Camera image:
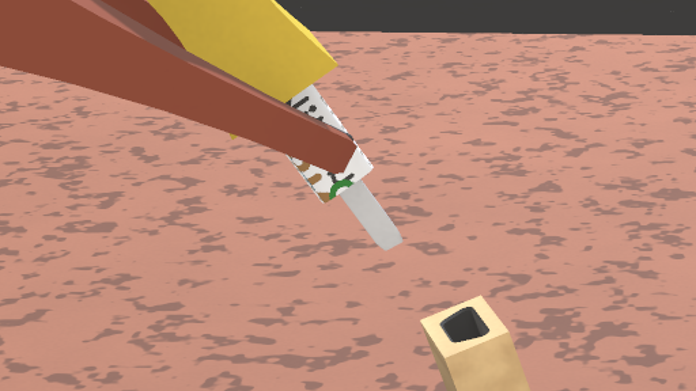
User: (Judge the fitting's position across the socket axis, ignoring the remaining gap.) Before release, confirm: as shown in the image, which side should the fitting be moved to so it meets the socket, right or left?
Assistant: Right
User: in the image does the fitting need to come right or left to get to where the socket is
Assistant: right
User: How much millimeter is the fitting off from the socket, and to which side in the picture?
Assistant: 5 mm to the left
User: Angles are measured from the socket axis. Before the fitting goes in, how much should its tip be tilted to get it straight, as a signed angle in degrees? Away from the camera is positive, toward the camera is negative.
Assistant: -2°
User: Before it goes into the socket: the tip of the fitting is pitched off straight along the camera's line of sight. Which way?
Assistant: Away from the lens
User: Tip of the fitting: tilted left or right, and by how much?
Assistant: Right by 15°
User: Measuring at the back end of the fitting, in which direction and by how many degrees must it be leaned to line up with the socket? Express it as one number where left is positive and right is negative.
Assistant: -15°
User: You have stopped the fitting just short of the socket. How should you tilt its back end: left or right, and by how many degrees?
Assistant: Right, 15°
